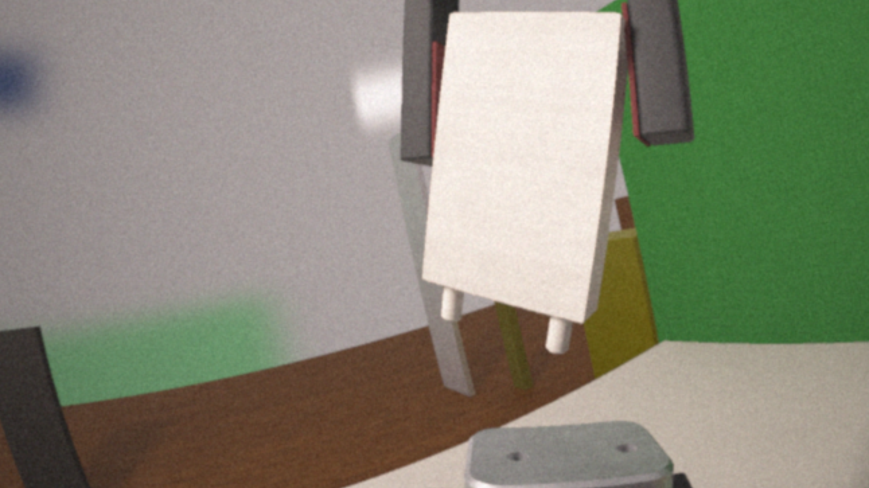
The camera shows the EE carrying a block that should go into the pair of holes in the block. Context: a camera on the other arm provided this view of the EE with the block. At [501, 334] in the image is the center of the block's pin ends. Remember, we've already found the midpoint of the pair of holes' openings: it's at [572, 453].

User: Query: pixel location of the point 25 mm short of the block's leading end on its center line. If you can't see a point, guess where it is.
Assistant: [515, 224]
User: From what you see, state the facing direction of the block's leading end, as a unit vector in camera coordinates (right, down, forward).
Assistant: [-0.11, 0.99, 0.04]
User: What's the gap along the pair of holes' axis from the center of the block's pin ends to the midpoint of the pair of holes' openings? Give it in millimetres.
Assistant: 31.3 mm
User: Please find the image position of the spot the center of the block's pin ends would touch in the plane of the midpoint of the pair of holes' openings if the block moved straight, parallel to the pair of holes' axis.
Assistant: [503, 461]
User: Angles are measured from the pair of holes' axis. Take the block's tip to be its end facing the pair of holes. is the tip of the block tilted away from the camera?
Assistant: yes
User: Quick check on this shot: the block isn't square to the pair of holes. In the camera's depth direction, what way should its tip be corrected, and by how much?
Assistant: Toward the camera, 11°
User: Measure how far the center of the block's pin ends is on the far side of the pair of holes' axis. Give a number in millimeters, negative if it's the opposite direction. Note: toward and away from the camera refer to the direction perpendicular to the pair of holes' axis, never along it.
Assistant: -4.0
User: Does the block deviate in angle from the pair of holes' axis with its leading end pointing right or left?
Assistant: left
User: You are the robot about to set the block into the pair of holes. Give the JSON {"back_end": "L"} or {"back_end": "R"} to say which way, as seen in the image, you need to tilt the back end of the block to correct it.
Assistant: {"back_end": "L"}
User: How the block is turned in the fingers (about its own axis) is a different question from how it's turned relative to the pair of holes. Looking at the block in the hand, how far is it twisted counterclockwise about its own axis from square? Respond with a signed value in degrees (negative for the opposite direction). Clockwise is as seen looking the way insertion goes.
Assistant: -1
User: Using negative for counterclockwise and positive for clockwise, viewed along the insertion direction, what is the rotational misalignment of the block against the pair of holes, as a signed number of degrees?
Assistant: +28°
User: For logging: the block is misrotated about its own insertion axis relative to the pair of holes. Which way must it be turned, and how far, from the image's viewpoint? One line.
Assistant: counterclockwise 28 degrees
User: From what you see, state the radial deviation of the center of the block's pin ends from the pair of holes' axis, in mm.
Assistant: 16.5
